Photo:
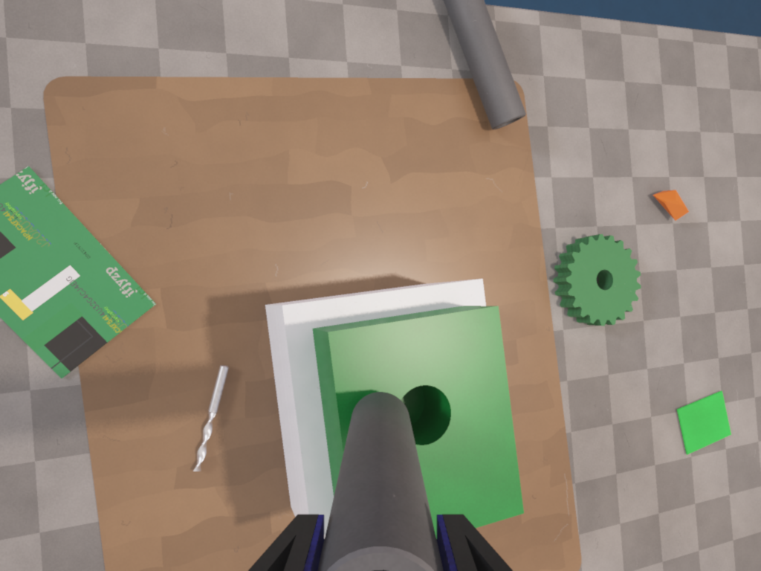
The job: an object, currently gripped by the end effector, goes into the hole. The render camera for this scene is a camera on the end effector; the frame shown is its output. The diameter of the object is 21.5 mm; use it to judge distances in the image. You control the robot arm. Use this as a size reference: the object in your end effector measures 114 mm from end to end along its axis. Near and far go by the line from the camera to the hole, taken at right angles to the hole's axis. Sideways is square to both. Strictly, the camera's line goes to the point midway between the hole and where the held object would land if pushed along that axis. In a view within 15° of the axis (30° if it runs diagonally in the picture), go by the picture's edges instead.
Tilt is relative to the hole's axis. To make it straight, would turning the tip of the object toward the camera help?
Yes

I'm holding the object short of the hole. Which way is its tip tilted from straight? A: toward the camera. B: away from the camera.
B

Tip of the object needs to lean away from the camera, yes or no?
No

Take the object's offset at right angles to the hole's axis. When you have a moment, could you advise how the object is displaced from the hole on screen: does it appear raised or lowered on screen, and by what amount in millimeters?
Lowered, 10 mm

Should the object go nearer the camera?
No

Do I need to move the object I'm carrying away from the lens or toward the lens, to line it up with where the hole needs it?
I need to move it away from the lens.

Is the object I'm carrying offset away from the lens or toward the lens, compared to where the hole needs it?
It's offset toward the lens.

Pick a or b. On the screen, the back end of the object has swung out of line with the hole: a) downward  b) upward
a

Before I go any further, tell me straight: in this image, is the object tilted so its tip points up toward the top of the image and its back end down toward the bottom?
Yes
